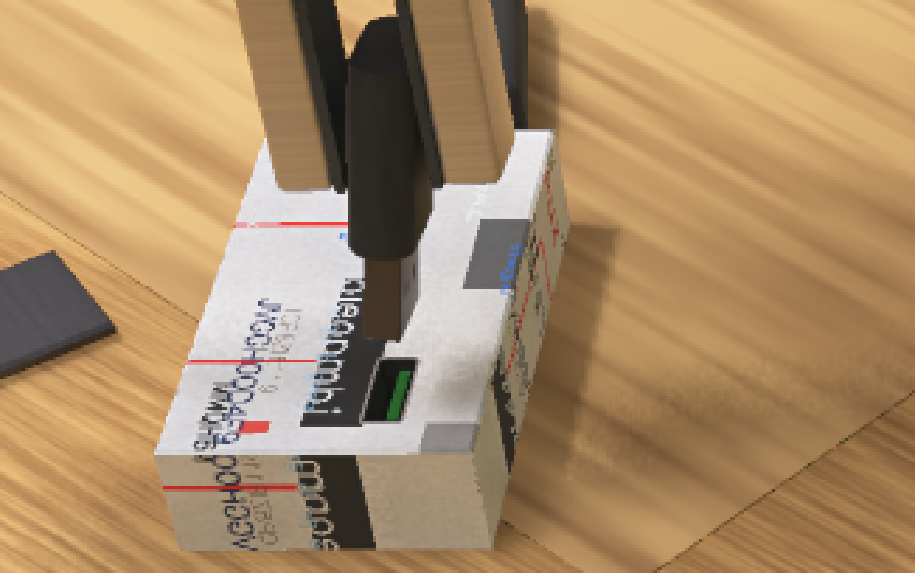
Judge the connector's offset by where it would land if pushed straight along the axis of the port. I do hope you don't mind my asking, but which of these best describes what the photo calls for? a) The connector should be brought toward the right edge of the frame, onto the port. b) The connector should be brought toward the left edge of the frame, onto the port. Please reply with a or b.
b

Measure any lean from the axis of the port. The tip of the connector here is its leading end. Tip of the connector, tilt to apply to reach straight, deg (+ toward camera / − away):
-10°

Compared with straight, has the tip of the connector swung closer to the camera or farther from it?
closer

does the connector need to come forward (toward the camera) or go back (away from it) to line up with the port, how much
back, 2.2 mm

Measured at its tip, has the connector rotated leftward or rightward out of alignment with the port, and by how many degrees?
Leftward, 10°
